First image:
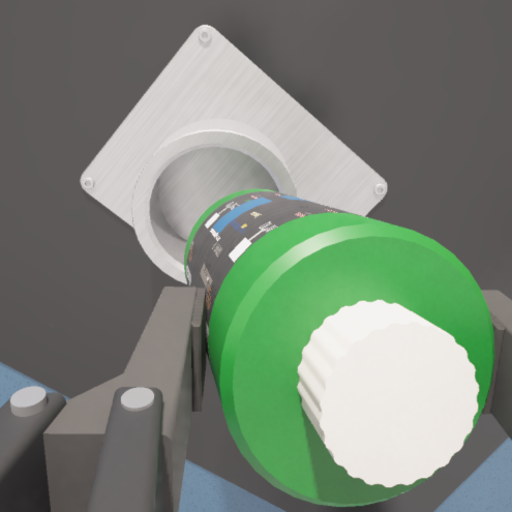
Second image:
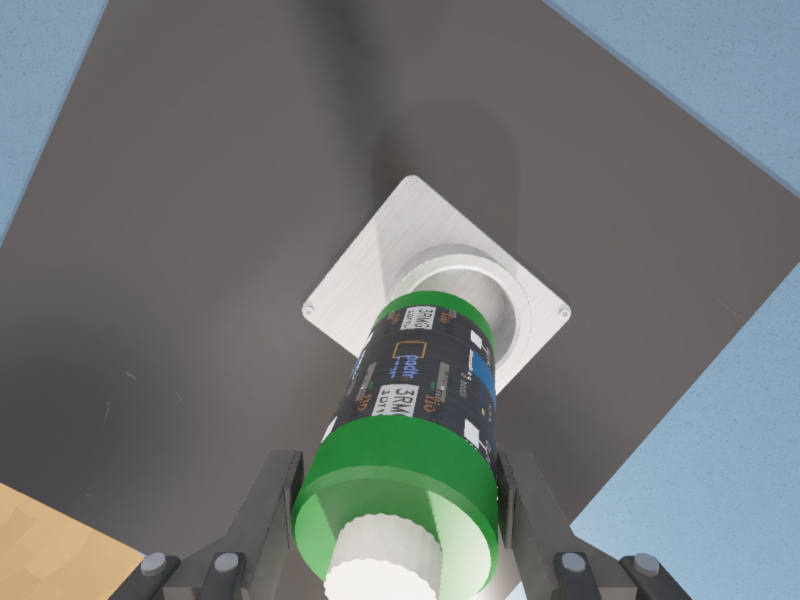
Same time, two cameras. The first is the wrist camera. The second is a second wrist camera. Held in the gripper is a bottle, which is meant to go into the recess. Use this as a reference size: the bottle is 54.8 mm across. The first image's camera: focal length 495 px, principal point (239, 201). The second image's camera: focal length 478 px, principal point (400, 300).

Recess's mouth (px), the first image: (215, 213)
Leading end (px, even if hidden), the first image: (254, 259)
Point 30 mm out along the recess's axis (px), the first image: (212, 237)
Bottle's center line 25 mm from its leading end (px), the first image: (270, 274)
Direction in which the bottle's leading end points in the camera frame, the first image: [-0.18, -0.09, 0.98]
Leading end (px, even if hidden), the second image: (431, 344)
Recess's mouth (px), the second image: (458, 326)
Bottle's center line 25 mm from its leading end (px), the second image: (425, 377)
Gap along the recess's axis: 40.5 mm
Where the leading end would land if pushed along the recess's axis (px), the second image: (427, 317)
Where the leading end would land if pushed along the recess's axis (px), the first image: (251, 224)

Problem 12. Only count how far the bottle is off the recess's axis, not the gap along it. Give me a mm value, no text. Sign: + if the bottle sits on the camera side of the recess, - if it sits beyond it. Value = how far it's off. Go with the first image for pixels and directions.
-4.8

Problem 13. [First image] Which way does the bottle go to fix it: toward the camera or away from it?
Toward the camera, 4.8 mm.

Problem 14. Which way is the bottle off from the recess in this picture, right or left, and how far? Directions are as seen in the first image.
Right, 16.6 mm

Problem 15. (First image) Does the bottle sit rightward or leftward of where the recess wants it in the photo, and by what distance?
Rightward, 16.6 mm

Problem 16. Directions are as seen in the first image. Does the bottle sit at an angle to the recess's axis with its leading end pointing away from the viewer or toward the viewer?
Away

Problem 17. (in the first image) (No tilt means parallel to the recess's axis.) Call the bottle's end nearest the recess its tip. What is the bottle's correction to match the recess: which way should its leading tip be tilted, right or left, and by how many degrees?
Right, 10 degrees

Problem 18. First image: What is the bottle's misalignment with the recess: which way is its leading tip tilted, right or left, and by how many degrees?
Left, 10 degrees
